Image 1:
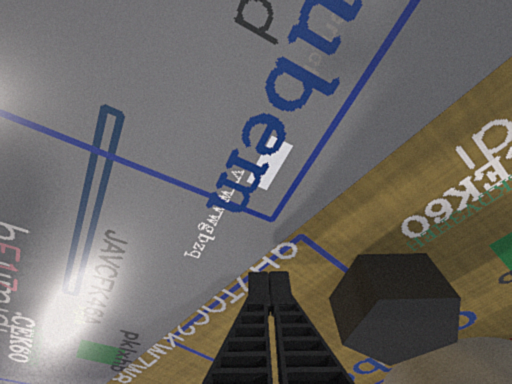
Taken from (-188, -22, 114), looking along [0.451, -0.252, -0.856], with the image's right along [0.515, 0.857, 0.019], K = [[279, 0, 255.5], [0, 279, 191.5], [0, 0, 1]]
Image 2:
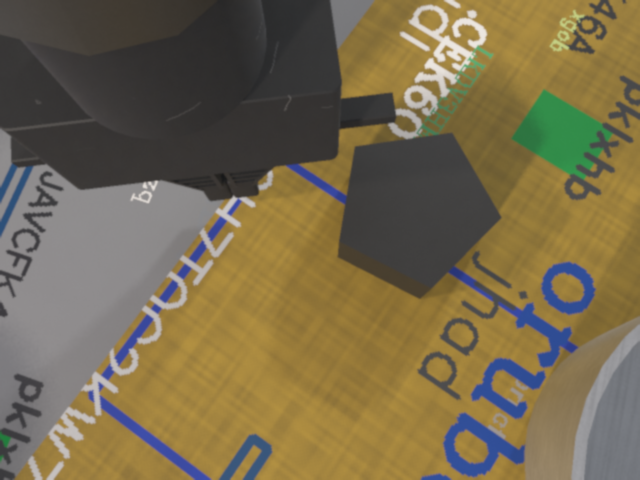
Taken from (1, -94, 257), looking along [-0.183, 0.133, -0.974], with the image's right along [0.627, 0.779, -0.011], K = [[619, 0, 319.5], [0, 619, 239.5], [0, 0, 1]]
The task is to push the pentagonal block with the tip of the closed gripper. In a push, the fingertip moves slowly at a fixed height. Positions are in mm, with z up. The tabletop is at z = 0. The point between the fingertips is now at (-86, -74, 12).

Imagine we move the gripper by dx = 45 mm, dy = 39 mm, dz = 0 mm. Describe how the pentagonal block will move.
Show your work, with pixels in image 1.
The push goes from (268, 276) to (367, 297).
In image 1, it goes mostly right.
The center of mass is at (392, 307). Projected to the push's height, it's at (389, 302).
The push's line passes through the center of mass.
Pushing right, through the center of mass, slides it with almost no turn.
Answer: It slides along with almost no turn.
